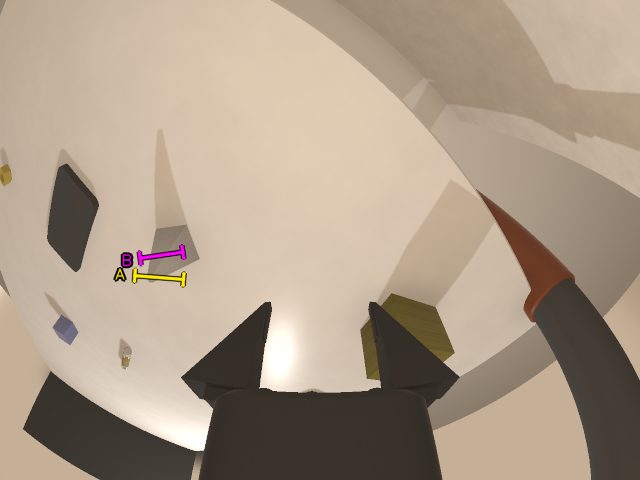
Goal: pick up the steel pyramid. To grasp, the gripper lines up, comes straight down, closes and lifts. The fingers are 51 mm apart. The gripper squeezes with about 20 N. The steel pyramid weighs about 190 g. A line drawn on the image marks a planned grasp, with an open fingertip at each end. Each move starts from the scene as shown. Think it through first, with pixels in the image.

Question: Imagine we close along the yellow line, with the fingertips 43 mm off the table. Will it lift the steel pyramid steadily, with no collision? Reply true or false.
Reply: Open fingertips: (134, 275) and (183, 279)
Way in: clear.
The fingers overlap it by 8 mm from their tips.
Width at the pads: 8 mm
Once gripped, the pads press on it about 20° from head-on.
Weight: about 190 g
Center of mass: (170, 253), 3 mm horizontally from the middle of where it's gripped
The pads can hold that.
Answer: true

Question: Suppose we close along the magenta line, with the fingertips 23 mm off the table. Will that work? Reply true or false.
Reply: Open fingertips: (140, 258) and (182, 252)
Way in: clear.
The fingers overlap it by 28 mm from their tips.
Width at the pads: 21 mm
Once gripped, the pads press on it about 15° from head-on.
Weight: about 190 g
Center of mass: (170, 253), 4 mm horizontally from the middle of where it's gripped
The pads can hold that.
Answer: true
